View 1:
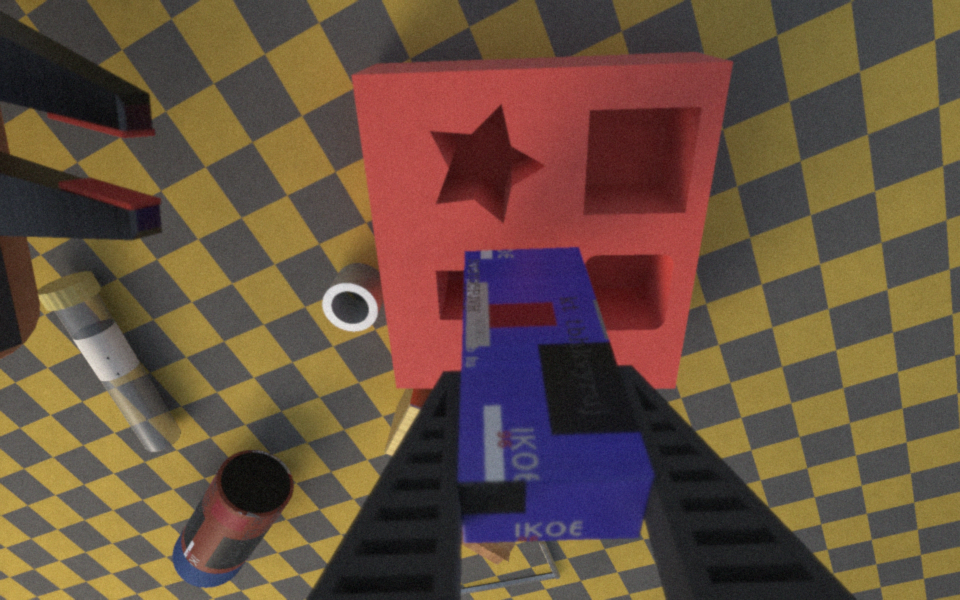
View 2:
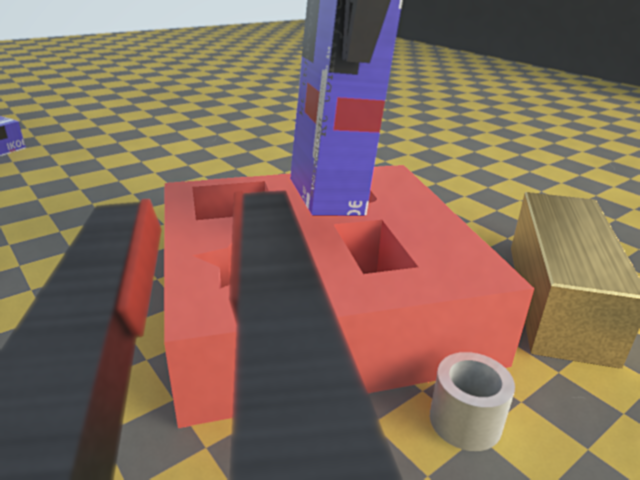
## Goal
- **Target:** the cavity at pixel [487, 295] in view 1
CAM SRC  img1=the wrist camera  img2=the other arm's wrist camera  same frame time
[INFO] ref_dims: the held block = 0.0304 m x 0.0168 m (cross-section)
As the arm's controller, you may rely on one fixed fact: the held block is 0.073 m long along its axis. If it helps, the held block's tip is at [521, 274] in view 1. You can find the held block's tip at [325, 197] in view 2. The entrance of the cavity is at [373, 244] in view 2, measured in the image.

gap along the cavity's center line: 0.0133 m
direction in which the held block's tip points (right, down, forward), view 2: [-0.11, 0.90, 0.43]
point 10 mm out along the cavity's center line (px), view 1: [486, 311]
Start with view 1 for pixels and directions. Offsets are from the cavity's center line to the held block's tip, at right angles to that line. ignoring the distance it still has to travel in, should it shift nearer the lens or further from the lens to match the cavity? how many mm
further from the lens, 14.0 mm
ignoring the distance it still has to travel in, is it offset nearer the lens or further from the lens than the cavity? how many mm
nearer the lens, 14.0 mm
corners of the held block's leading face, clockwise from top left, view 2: [291, 180], [336, 181], [363, 215], [312, 215]
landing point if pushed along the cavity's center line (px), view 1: [520, 254]
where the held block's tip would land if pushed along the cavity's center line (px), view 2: [324, 233]
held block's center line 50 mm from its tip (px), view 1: [539, 408]
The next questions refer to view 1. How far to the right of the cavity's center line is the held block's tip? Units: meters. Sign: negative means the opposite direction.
0.0098
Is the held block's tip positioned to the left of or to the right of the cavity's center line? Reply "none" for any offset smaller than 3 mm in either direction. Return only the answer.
right
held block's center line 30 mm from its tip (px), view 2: [337, 101]
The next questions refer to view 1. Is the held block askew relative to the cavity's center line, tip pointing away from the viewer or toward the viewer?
toward
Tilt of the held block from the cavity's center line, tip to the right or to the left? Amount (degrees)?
left, 3°
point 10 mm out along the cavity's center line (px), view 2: [376, 216]
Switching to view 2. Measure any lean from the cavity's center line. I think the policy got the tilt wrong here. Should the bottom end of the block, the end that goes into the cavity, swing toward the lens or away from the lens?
away
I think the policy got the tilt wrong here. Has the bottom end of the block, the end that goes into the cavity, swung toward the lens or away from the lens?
toward
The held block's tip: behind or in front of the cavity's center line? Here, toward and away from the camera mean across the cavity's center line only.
behind
